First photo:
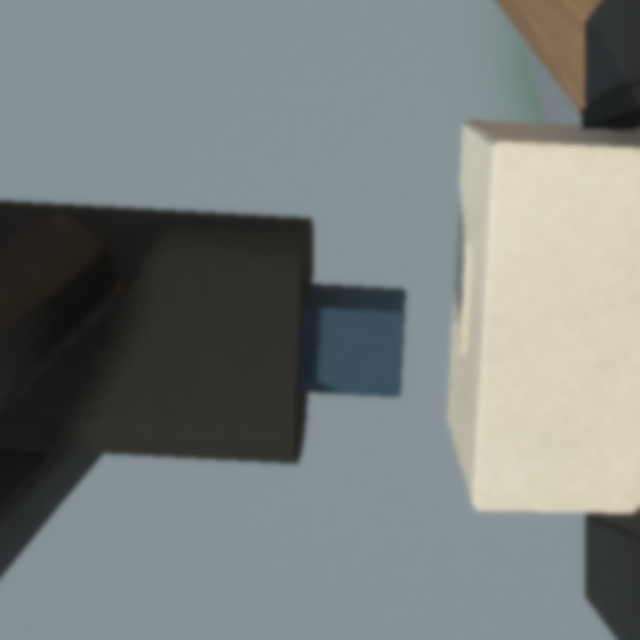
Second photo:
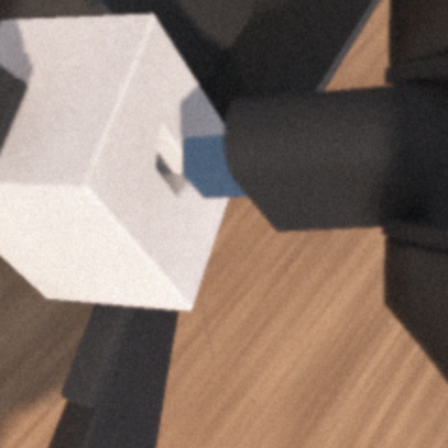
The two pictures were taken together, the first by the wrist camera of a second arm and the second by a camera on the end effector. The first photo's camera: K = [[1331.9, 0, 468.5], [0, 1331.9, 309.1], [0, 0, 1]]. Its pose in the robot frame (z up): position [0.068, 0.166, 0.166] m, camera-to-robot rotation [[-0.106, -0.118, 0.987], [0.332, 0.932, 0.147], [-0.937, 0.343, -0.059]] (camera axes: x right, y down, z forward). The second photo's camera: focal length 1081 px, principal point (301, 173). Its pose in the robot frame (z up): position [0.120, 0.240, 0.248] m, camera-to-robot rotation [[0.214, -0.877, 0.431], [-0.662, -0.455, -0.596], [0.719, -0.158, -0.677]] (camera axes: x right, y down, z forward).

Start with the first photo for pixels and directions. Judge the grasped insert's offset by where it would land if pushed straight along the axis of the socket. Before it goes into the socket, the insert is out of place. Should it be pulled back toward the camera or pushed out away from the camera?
Pushed out
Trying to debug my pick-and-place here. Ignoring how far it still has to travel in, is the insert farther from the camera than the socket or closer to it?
Closer
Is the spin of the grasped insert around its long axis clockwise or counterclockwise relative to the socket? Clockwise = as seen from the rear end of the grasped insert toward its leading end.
Counterclockwise
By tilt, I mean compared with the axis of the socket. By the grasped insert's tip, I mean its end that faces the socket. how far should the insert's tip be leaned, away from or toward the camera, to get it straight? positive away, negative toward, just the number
+6°
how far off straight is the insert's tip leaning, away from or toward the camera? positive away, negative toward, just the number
-6°
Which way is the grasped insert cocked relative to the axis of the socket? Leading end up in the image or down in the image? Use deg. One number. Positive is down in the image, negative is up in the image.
1
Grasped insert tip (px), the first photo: (402, 346)
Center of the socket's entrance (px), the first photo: (467, 302)
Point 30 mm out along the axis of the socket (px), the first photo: (56, 288)
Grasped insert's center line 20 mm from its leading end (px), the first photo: (129, 331)
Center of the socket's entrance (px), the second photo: (173, 166)
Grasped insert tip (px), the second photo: (195, 172)
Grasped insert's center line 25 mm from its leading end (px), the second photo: (435, 156)
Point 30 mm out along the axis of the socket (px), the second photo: (445, 173)
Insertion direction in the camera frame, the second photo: [-0.91, -0.03, 0.40]
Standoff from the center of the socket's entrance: 4.8 mm
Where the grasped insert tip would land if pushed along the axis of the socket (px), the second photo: (154, 171)
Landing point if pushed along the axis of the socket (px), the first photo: (468, 348)
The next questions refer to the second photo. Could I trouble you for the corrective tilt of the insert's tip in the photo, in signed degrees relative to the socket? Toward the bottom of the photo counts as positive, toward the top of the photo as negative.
-5°
